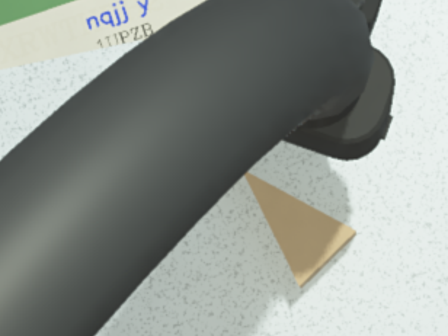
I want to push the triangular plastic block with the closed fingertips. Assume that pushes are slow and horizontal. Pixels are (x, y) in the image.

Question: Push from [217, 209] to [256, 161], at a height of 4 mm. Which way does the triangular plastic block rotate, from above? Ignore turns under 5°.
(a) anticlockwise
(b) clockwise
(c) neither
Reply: b
